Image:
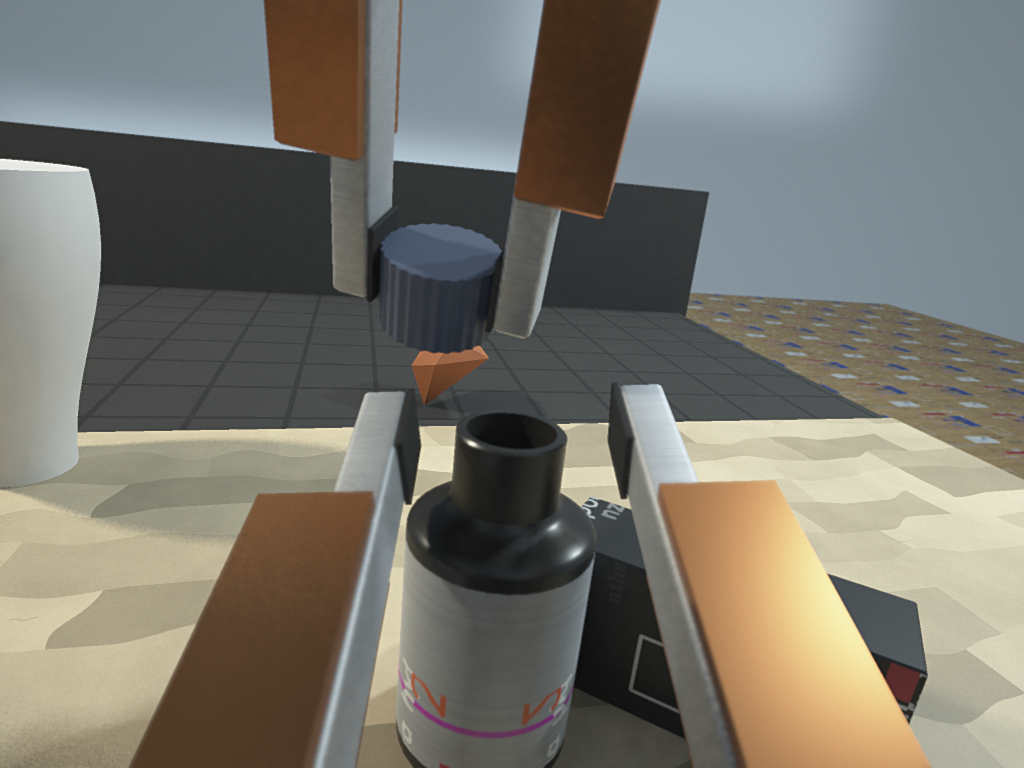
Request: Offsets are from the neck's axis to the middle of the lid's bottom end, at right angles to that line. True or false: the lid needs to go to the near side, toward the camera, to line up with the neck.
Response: True
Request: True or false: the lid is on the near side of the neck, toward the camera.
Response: False
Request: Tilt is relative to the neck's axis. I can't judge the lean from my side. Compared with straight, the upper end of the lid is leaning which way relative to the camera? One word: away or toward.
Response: toward
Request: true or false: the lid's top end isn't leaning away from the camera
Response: true
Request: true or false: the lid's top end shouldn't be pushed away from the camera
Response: false
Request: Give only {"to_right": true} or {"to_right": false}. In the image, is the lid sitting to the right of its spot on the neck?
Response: {"to_right": false}
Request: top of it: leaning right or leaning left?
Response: right
